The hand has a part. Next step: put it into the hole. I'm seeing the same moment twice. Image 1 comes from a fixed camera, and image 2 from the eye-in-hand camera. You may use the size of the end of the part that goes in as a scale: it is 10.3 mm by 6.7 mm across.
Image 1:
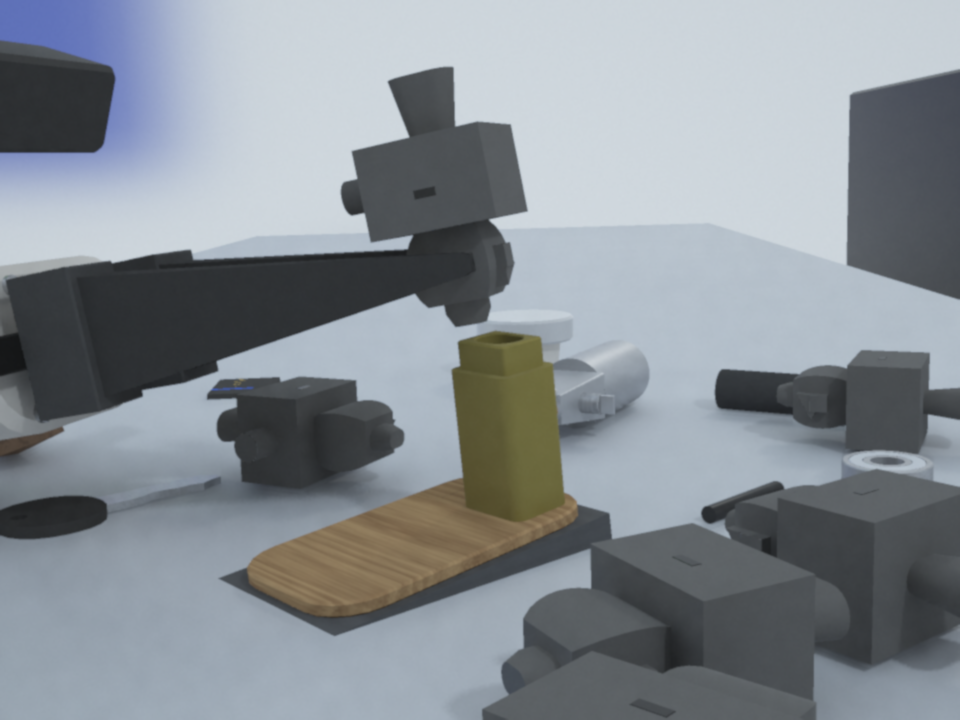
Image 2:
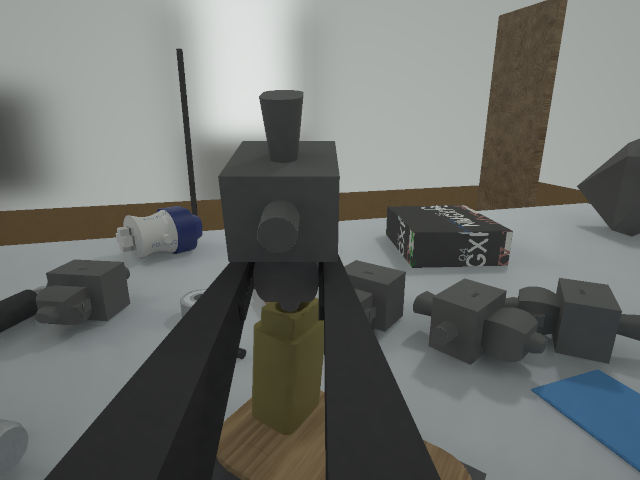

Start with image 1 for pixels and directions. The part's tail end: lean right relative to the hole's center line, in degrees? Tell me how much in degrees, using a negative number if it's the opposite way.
-6
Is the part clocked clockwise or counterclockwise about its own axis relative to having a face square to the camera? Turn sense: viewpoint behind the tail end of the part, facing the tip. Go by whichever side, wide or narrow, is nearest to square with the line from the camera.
Clockwise
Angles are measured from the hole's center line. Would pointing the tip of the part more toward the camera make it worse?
Yes
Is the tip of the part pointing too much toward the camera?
Yes
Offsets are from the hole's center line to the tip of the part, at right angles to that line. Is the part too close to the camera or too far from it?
Too far
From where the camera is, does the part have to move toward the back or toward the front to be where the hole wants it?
front
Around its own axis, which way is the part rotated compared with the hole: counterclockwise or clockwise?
Counterclockwise
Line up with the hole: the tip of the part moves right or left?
Right
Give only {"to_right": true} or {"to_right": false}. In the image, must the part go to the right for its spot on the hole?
{"to_right": true}
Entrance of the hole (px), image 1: [498, 338]
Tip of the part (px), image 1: [471, 324]
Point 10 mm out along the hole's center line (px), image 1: [494, 293]
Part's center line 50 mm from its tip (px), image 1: [425, 96]
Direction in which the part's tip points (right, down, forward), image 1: [0.20, 0.97, 0.10]
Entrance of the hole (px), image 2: [292, 303]
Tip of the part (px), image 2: [290, 303]
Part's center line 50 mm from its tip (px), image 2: [282, 117]
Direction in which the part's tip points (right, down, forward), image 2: [0.00, 0.89, 0.46]
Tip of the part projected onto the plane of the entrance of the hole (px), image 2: [289, 313]
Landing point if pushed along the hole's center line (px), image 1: [472, 338]
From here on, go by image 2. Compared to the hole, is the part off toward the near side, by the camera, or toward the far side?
Toward the near side, 6.1 mm.
